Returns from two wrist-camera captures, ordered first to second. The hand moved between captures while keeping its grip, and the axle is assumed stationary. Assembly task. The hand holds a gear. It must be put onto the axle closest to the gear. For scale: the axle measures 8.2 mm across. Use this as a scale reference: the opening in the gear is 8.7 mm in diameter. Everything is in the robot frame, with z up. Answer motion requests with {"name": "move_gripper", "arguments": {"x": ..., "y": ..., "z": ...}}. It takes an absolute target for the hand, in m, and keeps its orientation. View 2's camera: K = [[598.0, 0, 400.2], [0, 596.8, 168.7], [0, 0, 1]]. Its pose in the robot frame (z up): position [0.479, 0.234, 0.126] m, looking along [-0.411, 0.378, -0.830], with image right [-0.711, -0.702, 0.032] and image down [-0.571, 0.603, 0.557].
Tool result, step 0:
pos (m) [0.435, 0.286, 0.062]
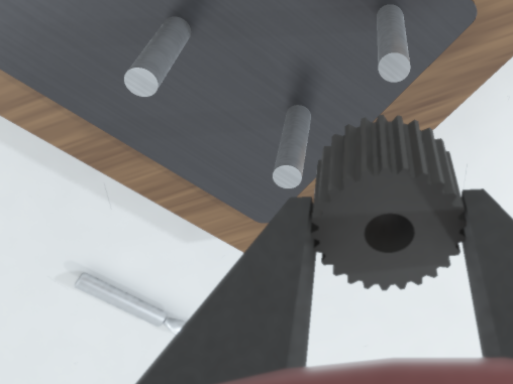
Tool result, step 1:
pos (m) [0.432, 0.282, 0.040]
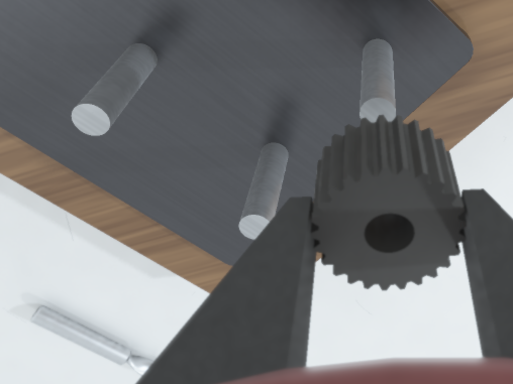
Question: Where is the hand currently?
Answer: [0.432, 0.282, 0.040]
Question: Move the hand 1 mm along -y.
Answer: {"name": "move_gripper", "arguments": {"x": 0.432, "y": 0.281, "z": 0.040}}
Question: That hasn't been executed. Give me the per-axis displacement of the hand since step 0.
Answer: [-0.003, -0.004, -0.022]
